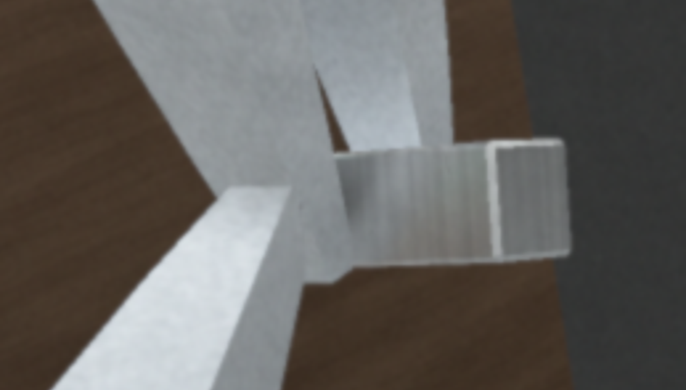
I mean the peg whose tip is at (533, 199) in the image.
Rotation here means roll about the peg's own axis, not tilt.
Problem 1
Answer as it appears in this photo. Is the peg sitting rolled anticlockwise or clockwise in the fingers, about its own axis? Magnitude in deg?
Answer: Clockwise, 21.2 degrees
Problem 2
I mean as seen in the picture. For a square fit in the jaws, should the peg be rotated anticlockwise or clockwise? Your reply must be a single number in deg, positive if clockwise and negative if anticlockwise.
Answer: -21.2
